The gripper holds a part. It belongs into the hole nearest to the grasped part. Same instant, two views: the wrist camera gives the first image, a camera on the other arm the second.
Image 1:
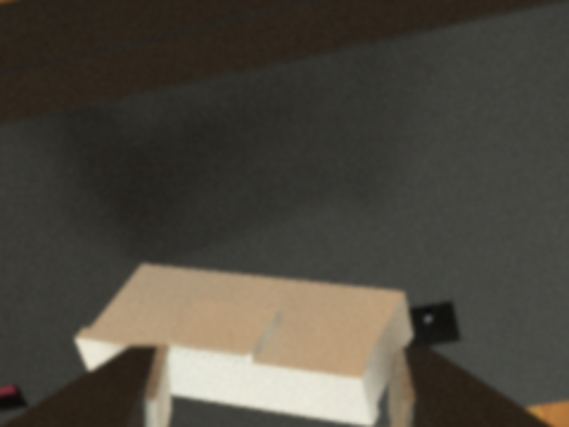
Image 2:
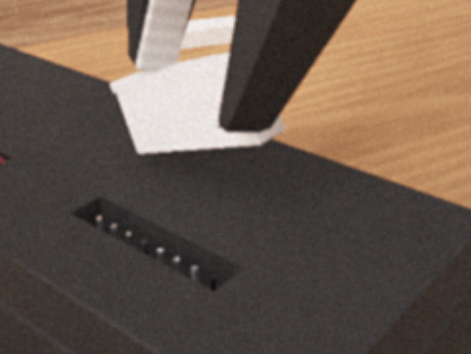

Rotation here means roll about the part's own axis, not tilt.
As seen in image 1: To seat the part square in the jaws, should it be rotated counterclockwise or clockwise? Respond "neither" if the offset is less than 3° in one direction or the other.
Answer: Clockwise
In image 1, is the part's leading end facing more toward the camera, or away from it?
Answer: Away
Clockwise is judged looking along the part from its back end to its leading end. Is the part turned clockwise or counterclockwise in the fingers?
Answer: Counterclockwise
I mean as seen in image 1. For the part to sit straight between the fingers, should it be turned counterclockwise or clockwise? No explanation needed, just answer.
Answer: Clockwise
